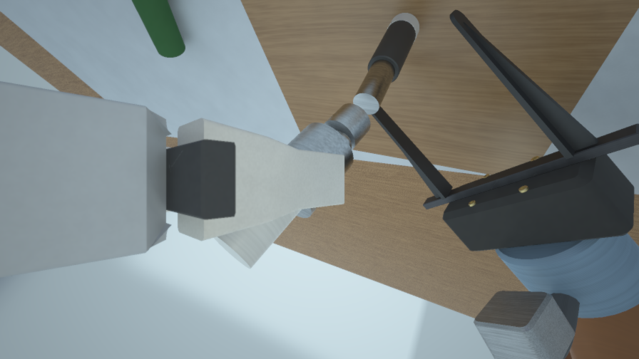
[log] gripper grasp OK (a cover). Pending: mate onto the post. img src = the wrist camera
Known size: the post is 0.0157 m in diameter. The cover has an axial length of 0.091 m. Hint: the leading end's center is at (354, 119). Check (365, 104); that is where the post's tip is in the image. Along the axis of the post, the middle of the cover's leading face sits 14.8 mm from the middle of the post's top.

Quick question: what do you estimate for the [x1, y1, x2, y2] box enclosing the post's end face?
[353, 93, 379, 114]
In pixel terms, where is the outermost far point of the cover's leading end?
(348, 130)
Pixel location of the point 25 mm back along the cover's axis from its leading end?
(328, 147)
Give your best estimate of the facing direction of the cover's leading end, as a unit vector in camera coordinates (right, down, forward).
[0.58, -0.66, 0.47]
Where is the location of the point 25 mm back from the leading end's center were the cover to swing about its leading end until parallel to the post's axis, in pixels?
(336, 154)
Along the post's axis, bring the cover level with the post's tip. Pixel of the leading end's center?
(363, 101)
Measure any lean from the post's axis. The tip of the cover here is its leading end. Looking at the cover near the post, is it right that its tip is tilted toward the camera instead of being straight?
No
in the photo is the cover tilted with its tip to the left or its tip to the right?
right
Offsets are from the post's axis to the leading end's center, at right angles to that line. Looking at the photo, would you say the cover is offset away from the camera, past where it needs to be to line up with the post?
No
